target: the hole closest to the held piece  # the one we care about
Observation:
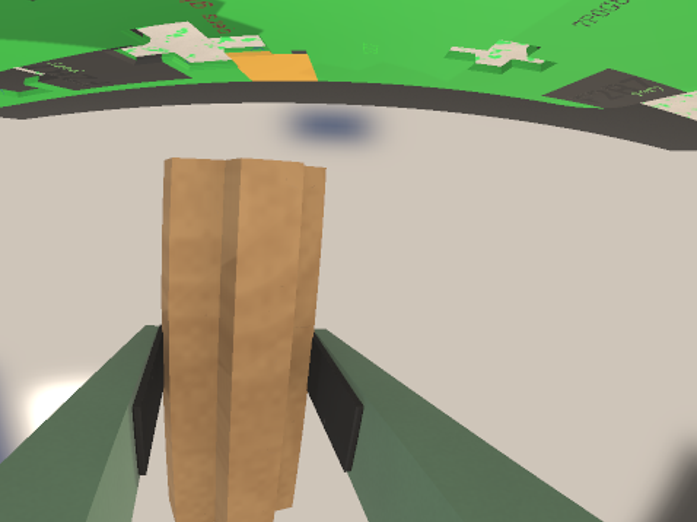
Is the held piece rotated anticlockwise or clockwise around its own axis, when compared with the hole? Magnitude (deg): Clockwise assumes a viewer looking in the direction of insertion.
Clockwise, 33°

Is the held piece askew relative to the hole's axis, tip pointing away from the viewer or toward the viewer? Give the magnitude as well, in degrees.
Away, 1°

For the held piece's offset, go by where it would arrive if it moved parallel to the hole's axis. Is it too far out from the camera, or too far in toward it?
Too far in toward the camera, 1.9 mm.

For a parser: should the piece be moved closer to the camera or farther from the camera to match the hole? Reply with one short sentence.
It should be moved farther from the camera.

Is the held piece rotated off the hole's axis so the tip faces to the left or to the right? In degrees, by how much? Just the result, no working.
Right, 1°

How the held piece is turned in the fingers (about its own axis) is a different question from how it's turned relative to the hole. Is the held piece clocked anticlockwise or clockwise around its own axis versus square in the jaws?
Clockwise
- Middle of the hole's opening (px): [188, 50]
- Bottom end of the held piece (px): [244, 162]
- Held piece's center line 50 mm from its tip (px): [235, 375]
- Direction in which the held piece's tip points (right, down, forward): [0.05, -0.99, -0.15]
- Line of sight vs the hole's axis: 74°
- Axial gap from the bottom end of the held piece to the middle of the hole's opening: 25.5 mm
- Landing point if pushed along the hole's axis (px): [248, 50]
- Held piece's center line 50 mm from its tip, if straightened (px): [239, 373]
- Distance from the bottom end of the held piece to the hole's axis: 13.5 mm
